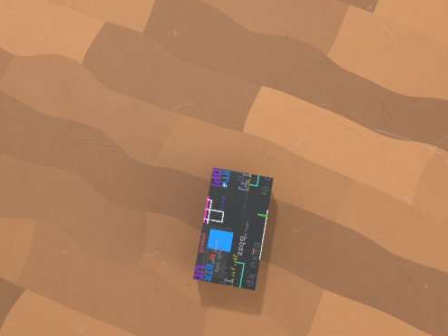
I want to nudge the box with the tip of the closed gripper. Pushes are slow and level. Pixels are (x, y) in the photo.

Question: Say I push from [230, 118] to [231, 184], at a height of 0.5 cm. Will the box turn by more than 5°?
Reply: No

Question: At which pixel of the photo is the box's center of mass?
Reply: [232, 227]
